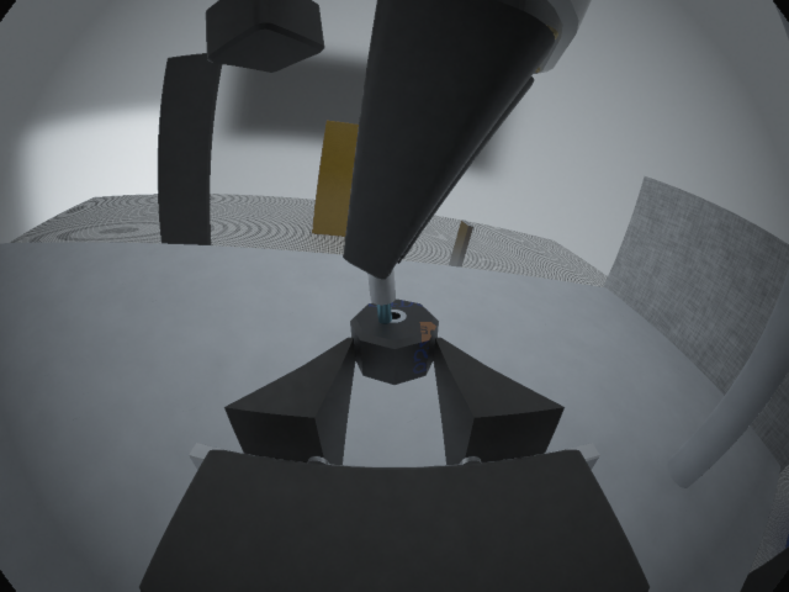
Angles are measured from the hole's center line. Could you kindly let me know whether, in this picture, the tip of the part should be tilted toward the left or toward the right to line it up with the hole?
The tip should be tilted toward the left.
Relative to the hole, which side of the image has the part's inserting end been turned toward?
Right
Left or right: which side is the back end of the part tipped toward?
Left
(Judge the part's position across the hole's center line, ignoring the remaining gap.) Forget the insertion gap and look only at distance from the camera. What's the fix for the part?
Move it away from the camera.
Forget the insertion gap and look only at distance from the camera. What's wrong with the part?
Too close to the camera.
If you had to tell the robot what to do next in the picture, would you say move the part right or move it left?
I'd say move it right.
